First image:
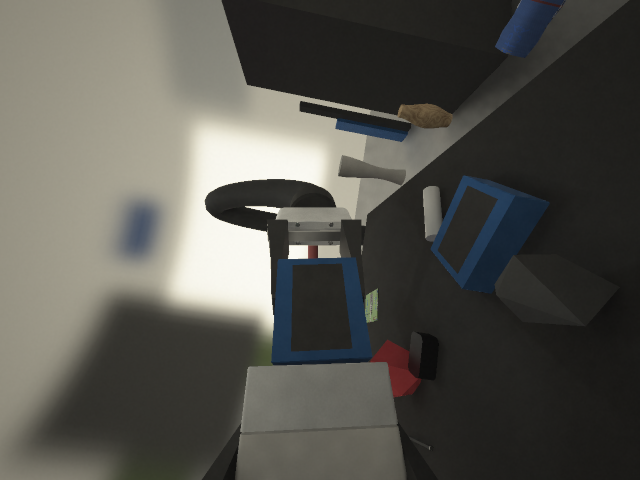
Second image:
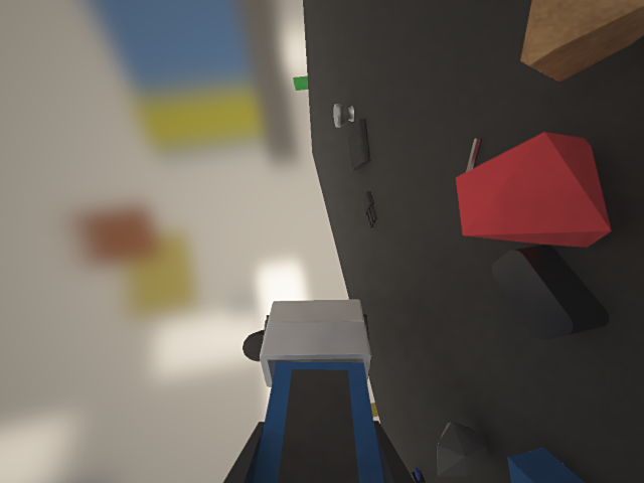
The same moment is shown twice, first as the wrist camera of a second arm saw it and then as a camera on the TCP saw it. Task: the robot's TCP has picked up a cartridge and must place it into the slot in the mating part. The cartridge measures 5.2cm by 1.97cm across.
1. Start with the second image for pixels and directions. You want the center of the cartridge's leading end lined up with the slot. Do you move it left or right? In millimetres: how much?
Left, 2.4 mm
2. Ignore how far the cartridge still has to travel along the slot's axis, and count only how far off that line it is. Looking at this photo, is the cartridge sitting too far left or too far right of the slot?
It's sitting too far right.
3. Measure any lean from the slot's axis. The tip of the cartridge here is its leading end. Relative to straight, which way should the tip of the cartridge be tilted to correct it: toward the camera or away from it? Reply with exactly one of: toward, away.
toward
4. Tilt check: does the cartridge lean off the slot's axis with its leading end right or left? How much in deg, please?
Right, 1 degree
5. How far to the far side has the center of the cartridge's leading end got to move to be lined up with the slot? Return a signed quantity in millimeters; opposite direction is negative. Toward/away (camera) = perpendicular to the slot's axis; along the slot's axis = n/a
2.4
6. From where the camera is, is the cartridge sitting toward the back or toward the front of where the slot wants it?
front
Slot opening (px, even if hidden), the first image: [317, 367]
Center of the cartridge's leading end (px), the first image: [321, 364]
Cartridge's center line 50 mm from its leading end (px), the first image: [317, 281]
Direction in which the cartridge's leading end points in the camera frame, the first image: [0.05, 0.80, -0.60]
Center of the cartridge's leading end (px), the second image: [320, 372]
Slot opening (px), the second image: [316, 371]
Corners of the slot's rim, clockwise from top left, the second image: [267, 359], [363, 358], [360, 382], [272, 383]
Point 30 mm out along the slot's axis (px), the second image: [315, 428]
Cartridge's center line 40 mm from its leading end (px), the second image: [318, 454]
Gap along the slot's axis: 1.8 mm
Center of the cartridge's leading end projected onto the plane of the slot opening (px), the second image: [320, 369]
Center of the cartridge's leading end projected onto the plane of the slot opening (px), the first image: [321, 367]
